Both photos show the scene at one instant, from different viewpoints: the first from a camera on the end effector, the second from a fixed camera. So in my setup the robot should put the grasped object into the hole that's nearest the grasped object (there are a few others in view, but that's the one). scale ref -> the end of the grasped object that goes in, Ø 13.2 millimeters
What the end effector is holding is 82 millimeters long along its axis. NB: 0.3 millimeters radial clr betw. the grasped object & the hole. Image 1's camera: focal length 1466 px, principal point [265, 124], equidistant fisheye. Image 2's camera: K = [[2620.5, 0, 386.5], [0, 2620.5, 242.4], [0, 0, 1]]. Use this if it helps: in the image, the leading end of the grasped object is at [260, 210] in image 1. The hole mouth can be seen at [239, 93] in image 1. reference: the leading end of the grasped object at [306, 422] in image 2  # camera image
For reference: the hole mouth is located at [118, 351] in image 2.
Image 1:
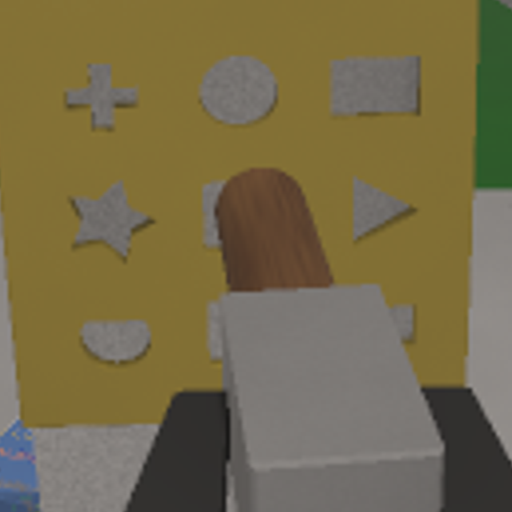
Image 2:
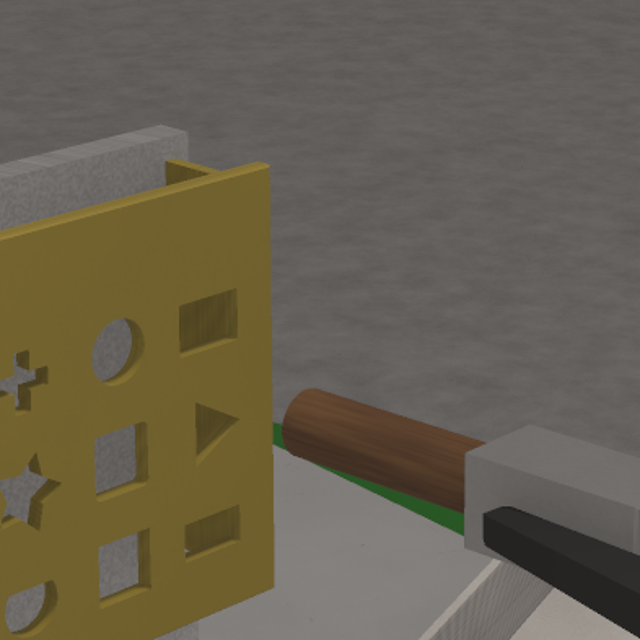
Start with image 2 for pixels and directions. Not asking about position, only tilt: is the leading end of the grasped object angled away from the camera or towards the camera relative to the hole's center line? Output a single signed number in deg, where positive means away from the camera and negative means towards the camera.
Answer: -2
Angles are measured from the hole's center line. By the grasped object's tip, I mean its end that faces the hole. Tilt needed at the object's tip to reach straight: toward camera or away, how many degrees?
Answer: Away, 2°
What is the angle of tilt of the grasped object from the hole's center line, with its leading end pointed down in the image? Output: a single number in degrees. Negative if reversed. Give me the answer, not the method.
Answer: 1
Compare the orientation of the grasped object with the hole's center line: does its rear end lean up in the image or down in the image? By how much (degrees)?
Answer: up, 1°
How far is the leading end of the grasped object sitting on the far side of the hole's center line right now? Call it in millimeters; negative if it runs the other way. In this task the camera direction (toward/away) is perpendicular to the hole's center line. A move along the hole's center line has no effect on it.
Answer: 1.2
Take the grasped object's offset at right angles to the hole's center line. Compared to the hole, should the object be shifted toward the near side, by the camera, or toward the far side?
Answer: Toward the near side, 1.2 mm.
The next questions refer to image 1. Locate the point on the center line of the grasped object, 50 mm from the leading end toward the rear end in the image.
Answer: [304, 377]
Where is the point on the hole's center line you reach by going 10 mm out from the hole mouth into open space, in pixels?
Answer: [241, 111]
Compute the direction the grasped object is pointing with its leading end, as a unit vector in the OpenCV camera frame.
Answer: [-0.10, -0.31, 0.94]
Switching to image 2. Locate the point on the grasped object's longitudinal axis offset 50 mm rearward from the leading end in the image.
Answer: [516, 492]
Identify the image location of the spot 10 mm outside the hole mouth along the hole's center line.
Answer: [151, 364]
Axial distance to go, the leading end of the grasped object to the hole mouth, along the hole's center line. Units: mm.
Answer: 52.2 mm
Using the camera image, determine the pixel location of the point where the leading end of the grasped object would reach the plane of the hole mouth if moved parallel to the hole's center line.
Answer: [121, 355]
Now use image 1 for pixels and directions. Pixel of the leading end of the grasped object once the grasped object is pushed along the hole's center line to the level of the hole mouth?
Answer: [243, 99]
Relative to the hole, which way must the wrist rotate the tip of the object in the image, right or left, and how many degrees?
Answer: Right, 2 degrees
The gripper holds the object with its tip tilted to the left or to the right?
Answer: The tip is tilted to the left.
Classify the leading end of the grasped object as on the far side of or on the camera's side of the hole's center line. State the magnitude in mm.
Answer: far side, 1.1 mm
